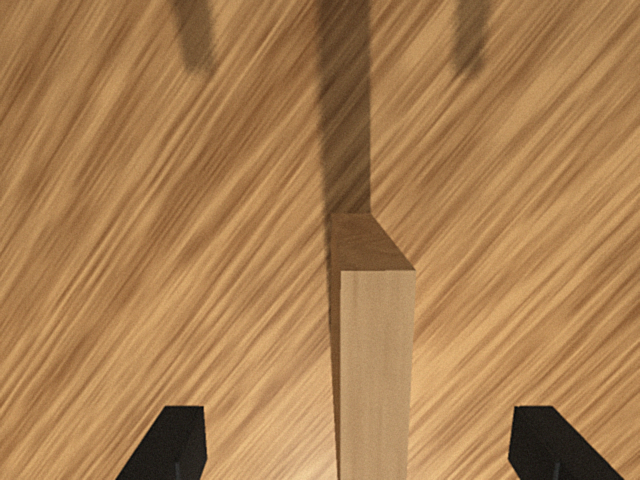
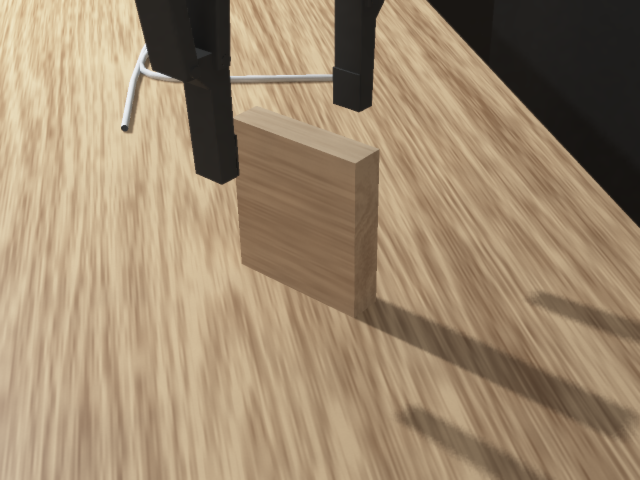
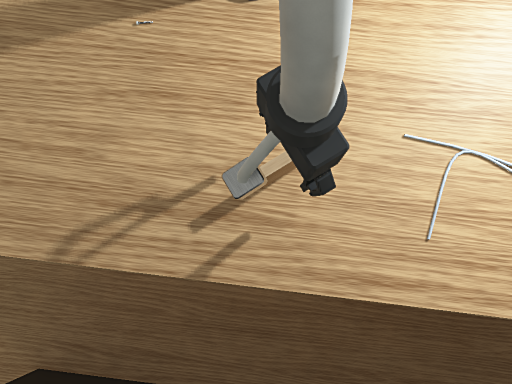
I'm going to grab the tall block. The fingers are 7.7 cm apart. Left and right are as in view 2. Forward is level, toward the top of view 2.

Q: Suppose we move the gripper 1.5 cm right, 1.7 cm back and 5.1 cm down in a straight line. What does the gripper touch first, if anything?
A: Nothing
